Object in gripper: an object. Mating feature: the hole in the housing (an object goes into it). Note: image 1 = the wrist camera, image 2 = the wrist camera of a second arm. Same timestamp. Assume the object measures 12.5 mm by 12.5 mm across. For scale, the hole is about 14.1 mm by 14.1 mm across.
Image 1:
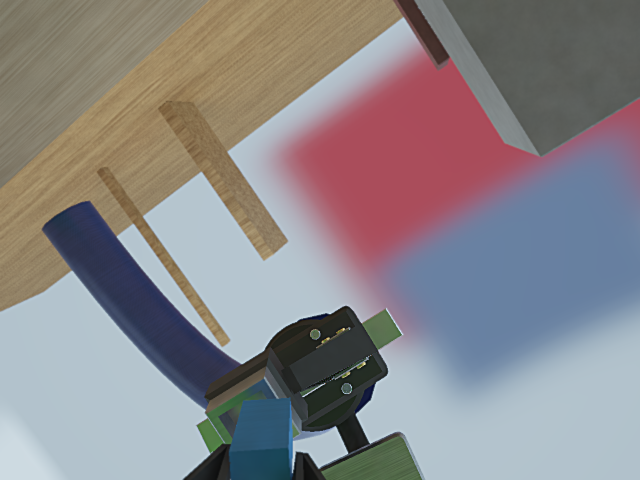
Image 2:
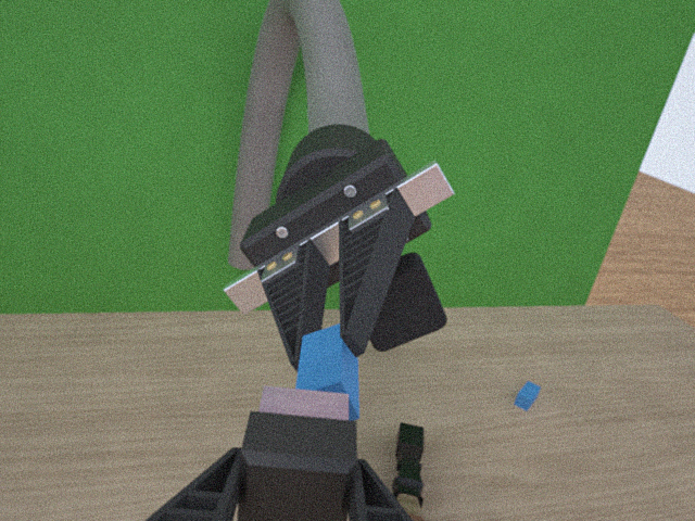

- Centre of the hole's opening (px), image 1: (253, 424)
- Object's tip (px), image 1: (268, 422)
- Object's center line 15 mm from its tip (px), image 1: (264, 449)
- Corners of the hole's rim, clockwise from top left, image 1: (217, 416), (261, 390), (287, 431), (245, 457)
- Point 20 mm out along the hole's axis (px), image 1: (245, 460)
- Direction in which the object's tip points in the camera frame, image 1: [-0.04, -0.07, 1.00]
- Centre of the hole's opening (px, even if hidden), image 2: (303, 421)
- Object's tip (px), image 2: (327, 407)
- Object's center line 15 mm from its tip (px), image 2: (329, 371)
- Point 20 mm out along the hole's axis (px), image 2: (308, 371)
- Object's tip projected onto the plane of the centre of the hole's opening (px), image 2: (326, 425)
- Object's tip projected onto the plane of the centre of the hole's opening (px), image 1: (269, 412)
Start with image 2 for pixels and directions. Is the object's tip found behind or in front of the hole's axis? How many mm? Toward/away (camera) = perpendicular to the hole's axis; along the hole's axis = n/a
1 mm behind
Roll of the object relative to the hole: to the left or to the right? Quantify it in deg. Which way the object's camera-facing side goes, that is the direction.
29° left
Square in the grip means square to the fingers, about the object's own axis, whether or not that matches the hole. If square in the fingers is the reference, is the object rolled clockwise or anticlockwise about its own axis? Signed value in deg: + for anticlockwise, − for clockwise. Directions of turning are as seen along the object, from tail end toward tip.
11
